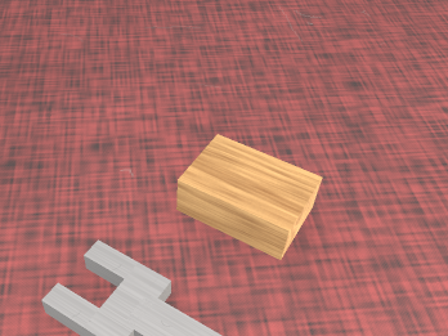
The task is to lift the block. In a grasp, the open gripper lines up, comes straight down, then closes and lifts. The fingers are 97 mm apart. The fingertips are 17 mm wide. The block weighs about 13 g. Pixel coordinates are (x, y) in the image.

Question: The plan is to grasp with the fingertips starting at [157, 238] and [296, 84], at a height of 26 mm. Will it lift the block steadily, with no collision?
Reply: No
